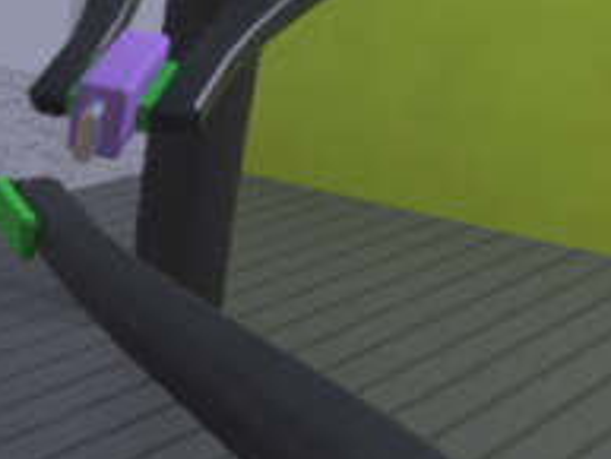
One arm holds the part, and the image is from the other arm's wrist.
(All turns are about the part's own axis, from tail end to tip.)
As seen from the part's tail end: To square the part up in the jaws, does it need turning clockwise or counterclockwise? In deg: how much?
6 degrees clockwise
